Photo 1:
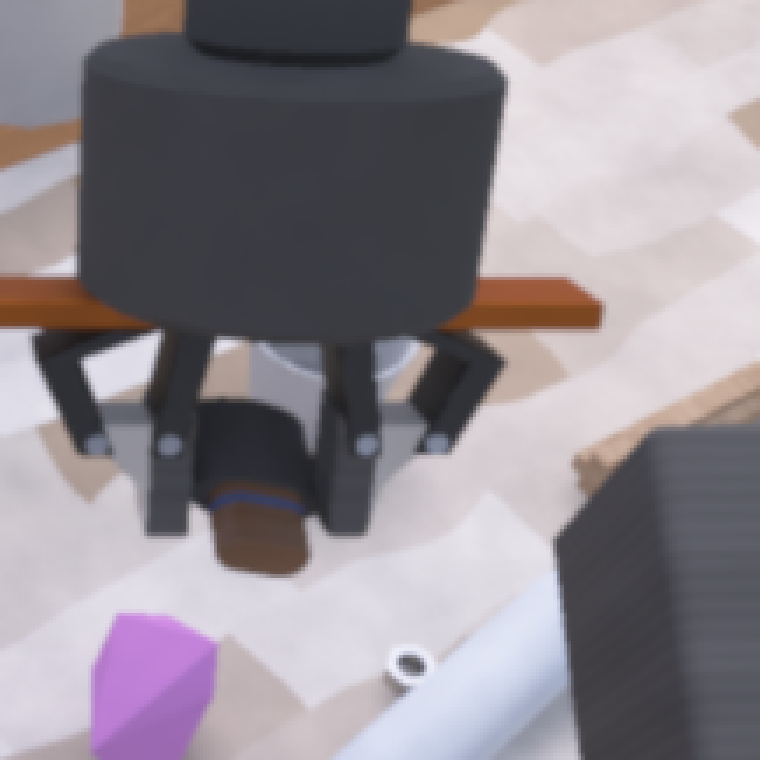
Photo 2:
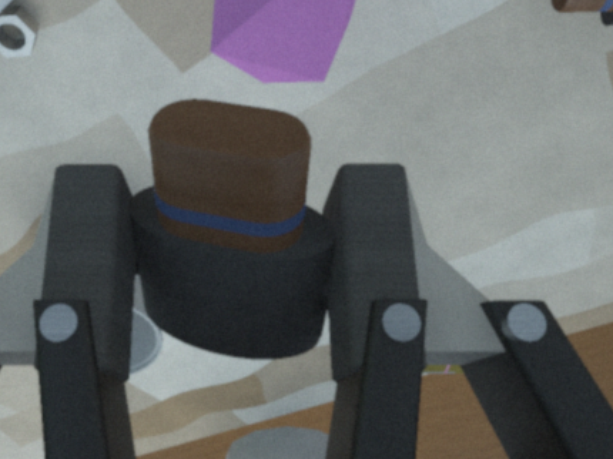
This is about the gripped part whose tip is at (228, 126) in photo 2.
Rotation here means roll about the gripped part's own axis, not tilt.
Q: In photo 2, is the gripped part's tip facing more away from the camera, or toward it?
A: toward
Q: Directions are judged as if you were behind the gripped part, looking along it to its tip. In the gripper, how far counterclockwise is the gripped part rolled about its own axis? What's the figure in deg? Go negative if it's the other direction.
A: +16
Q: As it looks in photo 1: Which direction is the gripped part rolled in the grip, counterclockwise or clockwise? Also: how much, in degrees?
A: 16° clockwise
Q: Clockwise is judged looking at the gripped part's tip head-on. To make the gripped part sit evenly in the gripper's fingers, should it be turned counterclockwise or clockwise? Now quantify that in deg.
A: 16° counterclockwise
